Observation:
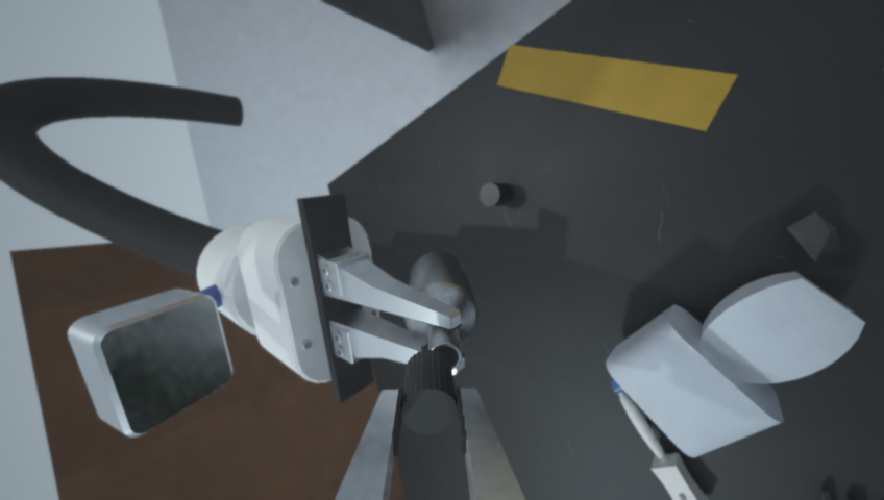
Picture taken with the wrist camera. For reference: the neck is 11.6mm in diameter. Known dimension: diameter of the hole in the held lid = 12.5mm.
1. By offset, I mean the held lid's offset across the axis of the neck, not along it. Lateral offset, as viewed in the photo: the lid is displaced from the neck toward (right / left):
Left
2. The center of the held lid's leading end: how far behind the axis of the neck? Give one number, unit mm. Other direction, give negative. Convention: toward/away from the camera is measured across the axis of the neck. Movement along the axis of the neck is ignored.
3.2
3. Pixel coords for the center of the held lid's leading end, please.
(428, 369)
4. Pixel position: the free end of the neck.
(445, 357)
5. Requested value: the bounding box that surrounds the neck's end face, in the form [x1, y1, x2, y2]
[428, 343, 461, 372]
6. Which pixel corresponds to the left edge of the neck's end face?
(428, 358)
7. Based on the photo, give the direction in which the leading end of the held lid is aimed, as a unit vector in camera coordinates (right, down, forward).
[-0.05, -0.27, 0.96]
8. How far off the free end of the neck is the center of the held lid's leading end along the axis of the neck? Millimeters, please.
1.7 mm
